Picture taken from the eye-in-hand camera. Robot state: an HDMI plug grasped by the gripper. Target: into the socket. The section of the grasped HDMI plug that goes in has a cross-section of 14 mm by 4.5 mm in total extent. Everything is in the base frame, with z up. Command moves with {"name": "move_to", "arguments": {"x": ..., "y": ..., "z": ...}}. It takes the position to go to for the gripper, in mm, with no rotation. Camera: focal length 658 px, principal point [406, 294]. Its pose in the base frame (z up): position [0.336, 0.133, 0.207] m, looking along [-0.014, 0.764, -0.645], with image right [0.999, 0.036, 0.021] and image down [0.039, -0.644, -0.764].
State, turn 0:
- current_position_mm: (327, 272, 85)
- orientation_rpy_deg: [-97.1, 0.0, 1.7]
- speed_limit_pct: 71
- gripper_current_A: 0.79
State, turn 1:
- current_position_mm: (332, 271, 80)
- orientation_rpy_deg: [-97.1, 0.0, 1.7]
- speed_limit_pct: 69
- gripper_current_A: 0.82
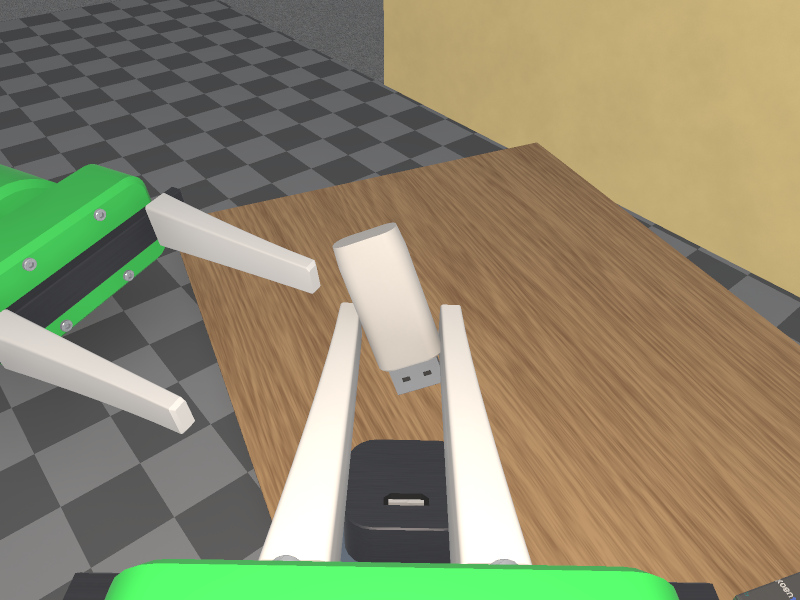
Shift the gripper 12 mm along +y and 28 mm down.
{"name": "move_to", "arguments": {"x": 332, "y": 283, "z": 52}}
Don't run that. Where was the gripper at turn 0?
(327, 272, 85)
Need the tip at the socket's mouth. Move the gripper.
{"name": "move_to", "arguments": {"x": 329, "y": 263, "z": 35}}
